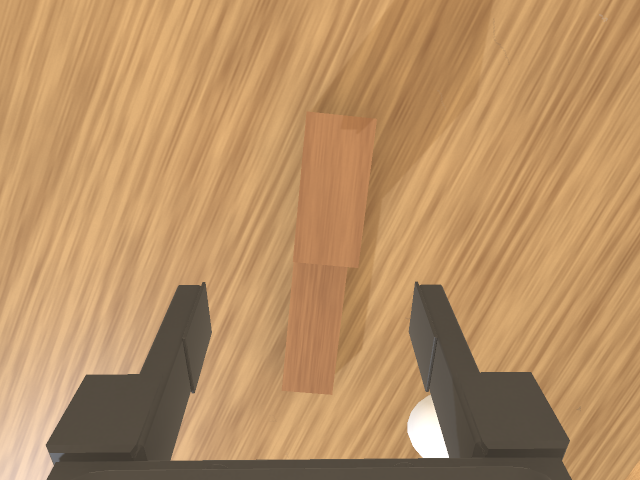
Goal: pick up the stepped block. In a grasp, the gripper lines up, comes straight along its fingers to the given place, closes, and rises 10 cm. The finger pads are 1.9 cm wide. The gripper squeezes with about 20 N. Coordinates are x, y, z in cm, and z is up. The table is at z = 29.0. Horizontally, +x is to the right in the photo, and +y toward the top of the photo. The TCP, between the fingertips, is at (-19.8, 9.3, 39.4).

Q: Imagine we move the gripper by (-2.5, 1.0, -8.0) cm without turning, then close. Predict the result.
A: A finger hits the stepped block on the way in.

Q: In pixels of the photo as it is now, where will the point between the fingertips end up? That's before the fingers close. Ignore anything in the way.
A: (258, 224)

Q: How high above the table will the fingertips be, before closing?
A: 2.4 cm

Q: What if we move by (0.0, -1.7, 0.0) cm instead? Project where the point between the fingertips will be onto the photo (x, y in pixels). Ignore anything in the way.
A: (310, 356)

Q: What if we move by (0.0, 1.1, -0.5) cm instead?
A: (310, 270)

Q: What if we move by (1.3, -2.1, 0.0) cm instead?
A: (350, 369)

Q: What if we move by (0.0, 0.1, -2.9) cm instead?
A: (310, 275)

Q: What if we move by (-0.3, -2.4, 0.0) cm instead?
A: (303, 377)

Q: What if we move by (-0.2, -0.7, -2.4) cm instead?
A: (305, 301)

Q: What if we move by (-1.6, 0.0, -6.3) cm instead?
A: (274, 254)
